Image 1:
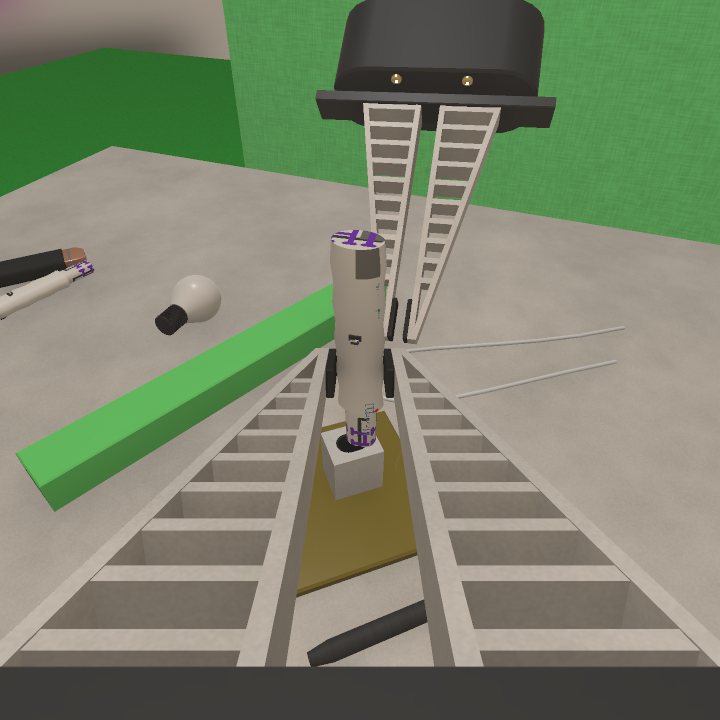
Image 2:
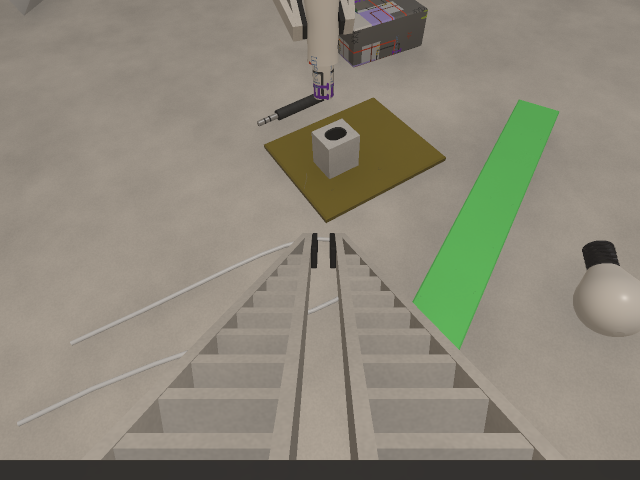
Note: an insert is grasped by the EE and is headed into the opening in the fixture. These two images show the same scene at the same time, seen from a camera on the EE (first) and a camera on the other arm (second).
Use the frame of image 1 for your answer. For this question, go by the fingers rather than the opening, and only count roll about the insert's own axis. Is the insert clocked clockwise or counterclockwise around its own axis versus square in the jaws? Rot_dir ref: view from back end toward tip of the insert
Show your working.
Across its tip, its midline runs from (347, 435) to (374, 440)
Square in the fingers, that would run from (347, 438) to (375, 438)
So it's rolled about 14° clockwise
=> Clockwise

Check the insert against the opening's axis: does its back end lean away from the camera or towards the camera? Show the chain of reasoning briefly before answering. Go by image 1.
Tip at (361, 438)
50 mm back along its center line: (359, 320)
If it were straight, that would be at (361, 317)
The difference has a component of 3.4 px towards the camera
At about 2.16 px/mm, that's 3.4 / 2.16 = 1.6 mm
Its back end leans asin(1.6 / 50) = 2° that way, so its tip points away from the camera
=> Towards

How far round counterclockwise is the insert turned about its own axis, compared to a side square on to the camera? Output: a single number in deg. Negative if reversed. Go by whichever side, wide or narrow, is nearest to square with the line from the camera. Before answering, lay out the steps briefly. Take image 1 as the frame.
Across its tip, its midline runs from (347, 435) to (374, 440)
Square to the camera, that would run from (347, 438) to (375, 438)
So it's rolled about 14° clockwise
=> -14

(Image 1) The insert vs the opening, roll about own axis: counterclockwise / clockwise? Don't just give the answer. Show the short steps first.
Across its tip, its midline runs from (347, 435) to (374, 440)
Matched to the opening, that would run from (348, 442) to (374, 434)
So it's rolled about 34° clockwise
=> Clockwise

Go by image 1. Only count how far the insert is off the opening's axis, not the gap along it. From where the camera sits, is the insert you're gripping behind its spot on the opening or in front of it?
In front

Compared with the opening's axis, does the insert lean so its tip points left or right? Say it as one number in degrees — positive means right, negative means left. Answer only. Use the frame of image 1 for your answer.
+1

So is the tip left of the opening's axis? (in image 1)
No

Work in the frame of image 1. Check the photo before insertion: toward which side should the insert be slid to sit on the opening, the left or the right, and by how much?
The left, 3.3 mm
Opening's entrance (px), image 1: (351, 442)
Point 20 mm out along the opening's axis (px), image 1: (351, 403)
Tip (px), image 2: (323, 95)
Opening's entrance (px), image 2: (335, 133)
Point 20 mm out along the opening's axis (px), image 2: (335, 99)
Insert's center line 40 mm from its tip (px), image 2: (321, 8)
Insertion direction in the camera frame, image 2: [0.03, 0.57, 0.82]
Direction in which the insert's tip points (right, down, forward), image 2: [0.02, 0.60, 0.80]
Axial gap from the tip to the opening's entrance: 14.9 mm
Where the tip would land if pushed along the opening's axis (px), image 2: (324, 120)
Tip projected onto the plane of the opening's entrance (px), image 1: (361, 466)

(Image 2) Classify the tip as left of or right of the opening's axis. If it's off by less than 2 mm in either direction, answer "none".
Left

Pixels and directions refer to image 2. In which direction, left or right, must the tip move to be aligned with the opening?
Right
